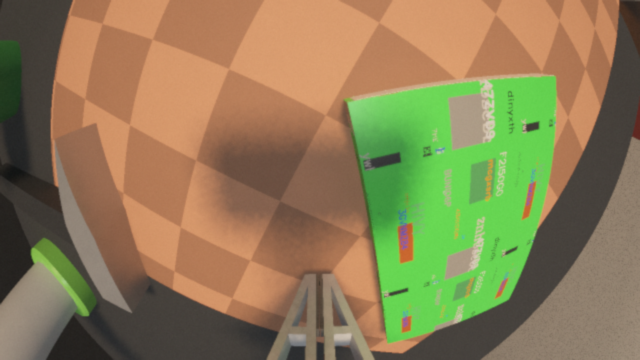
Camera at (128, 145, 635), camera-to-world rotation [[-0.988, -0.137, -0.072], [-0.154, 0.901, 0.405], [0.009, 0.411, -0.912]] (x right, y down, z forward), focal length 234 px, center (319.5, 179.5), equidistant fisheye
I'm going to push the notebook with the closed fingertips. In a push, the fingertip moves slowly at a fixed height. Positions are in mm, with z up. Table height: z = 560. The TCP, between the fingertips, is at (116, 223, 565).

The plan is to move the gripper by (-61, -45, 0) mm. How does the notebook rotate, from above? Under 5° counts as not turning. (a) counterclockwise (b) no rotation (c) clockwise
c
